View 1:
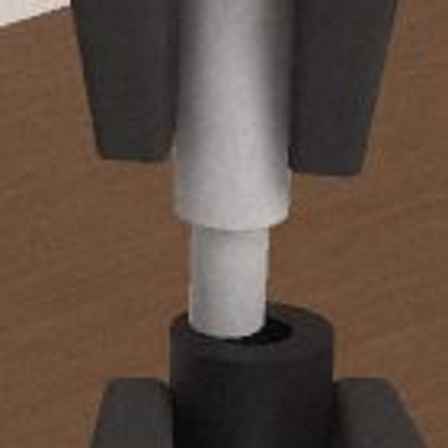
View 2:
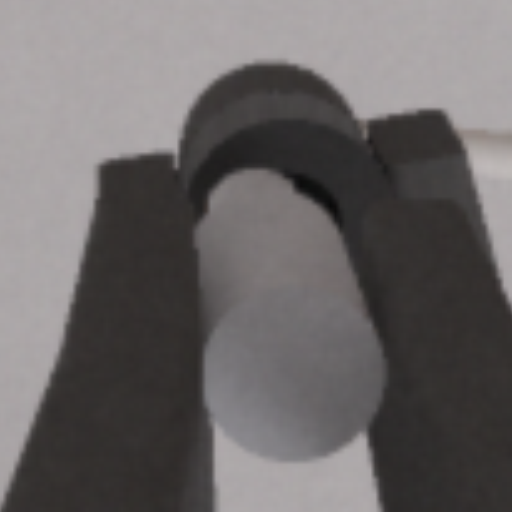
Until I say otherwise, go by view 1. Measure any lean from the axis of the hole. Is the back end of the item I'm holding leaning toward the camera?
Yes.
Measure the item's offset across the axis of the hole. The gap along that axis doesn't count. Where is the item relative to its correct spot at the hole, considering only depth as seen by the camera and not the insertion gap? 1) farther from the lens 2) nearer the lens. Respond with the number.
1
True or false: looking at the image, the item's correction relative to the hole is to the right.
True
